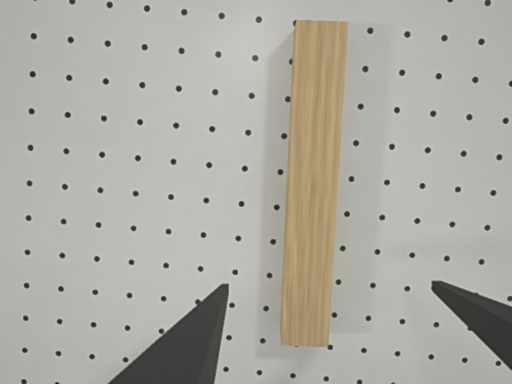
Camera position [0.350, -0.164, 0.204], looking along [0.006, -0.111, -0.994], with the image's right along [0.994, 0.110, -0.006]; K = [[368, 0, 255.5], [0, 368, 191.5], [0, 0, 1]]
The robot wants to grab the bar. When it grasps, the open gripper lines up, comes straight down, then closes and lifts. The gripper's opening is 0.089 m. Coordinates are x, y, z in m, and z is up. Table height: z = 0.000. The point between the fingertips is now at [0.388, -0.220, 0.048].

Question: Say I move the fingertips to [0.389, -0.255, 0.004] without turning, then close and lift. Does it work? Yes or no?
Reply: Yes

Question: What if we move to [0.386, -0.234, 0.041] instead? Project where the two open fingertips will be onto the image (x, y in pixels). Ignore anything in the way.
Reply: [222, 311] and [415, 308]

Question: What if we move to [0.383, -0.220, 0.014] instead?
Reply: [224, 263] and [392, 260]

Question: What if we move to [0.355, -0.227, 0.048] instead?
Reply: [153, 295] and [355, 292]

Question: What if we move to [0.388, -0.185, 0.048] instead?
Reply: [237, 210] and [444, 206]

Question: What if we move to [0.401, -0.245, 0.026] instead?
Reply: [252, 323] and [428, 320]
